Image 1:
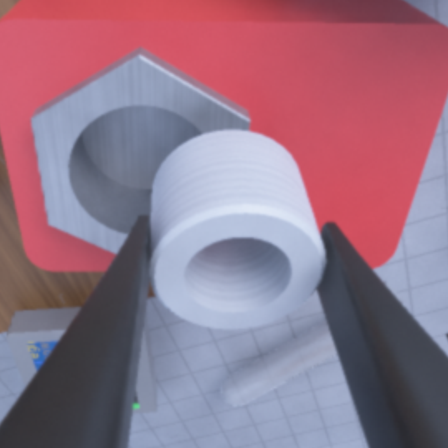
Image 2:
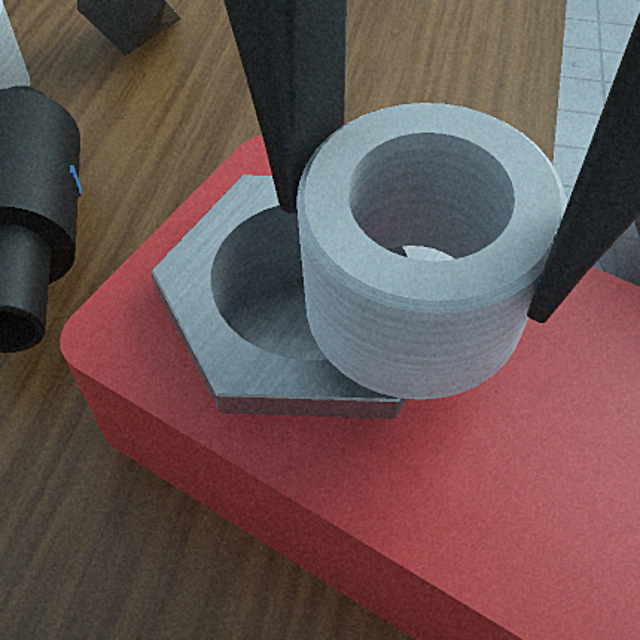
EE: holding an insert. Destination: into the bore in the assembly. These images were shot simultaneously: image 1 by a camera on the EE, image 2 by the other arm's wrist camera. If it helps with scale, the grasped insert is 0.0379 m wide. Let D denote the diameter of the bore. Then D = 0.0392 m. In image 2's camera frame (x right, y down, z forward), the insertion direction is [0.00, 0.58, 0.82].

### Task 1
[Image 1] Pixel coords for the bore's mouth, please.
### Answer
(143, 176)
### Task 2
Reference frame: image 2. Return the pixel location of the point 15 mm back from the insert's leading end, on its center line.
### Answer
(421, 249)
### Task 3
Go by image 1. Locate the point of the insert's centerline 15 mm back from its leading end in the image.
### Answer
(231, 234)
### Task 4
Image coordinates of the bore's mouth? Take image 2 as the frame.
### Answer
(311, 274)
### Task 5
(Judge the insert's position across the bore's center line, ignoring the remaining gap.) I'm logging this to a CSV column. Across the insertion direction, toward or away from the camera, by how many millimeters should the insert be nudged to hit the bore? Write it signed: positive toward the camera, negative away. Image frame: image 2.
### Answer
-10
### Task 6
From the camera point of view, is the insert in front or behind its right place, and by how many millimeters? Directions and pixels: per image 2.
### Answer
In front, 10 mm
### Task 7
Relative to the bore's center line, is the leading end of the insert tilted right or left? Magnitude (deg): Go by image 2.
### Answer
2.6° right
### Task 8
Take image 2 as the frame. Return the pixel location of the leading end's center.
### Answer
(413, 299)
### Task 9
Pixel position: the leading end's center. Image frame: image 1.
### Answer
(226, 195)
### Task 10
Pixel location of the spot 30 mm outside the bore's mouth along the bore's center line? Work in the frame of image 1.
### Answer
(138, 243)
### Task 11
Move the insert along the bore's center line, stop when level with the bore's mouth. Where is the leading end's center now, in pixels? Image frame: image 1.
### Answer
(223, 179)
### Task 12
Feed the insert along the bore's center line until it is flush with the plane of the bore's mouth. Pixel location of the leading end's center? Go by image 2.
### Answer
(407, 326)
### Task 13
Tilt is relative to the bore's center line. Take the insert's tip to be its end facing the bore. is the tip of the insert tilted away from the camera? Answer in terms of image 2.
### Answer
yes
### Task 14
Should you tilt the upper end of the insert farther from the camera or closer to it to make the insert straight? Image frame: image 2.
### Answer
farther
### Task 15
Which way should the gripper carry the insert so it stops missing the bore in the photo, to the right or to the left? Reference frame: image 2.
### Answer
It should carry it to the left.
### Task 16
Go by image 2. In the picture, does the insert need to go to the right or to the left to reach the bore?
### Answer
It needs to go to the left.
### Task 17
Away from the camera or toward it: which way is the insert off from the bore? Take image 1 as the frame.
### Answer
away
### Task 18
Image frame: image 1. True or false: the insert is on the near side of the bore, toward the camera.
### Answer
False
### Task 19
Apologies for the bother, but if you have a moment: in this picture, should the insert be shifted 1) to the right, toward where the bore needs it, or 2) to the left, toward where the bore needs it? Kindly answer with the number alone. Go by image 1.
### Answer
2
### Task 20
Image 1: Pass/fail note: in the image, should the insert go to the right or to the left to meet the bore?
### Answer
To the left
